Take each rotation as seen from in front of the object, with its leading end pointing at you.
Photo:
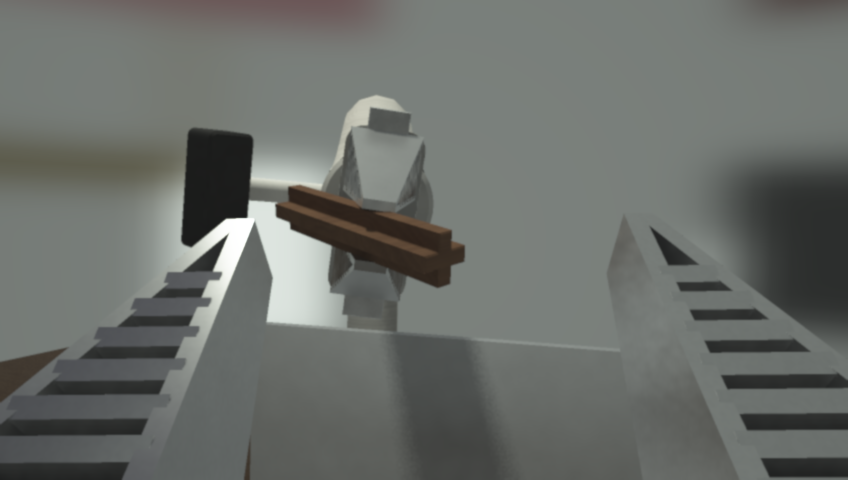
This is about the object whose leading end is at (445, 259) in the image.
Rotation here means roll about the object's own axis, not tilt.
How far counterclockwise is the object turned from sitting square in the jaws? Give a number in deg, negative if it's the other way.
11
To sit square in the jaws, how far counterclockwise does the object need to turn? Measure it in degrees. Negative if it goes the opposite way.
-11
